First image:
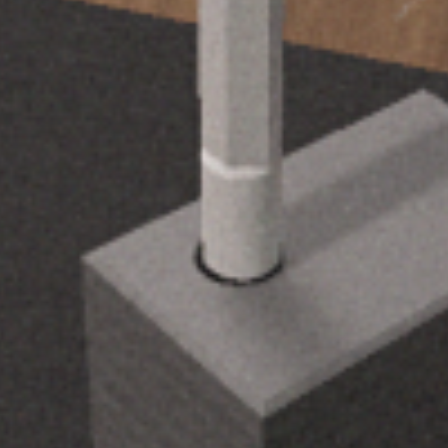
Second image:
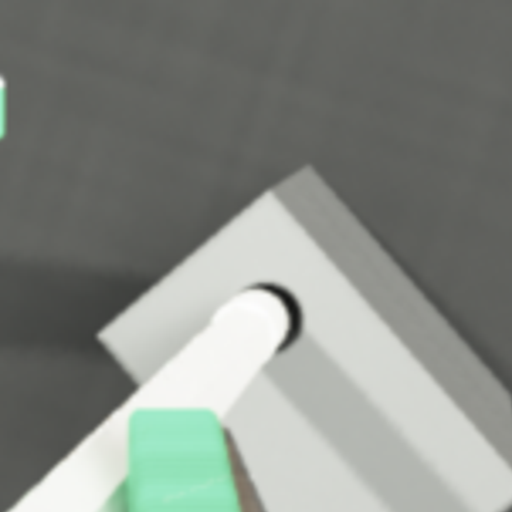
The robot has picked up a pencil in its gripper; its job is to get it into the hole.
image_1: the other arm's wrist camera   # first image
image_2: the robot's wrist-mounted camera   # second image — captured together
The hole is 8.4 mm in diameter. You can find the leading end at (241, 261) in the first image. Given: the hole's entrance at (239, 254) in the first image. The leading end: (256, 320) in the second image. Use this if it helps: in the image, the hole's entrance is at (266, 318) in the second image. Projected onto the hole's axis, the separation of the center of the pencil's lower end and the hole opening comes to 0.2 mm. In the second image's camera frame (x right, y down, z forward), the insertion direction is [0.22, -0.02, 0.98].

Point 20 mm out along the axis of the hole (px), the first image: (239, 77)
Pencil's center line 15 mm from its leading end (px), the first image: (241, 131)
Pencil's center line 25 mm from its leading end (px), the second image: (228, 351)
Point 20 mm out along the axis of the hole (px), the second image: (248, 342)
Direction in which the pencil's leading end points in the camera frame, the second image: [0.23, -0.02, 0.97]
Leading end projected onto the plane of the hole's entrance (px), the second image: (256, 320)
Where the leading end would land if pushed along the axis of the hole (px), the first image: (241, 263)
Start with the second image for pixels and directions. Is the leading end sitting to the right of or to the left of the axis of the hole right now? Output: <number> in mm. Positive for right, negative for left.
-1.2
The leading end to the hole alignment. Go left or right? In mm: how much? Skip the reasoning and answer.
1.2 mm right
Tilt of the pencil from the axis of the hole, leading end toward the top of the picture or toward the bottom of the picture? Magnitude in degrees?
0.0°
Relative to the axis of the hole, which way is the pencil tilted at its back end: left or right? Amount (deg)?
0.9° left
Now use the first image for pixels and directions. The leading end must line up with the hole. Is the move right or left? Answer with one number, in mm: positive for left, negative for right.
0.2
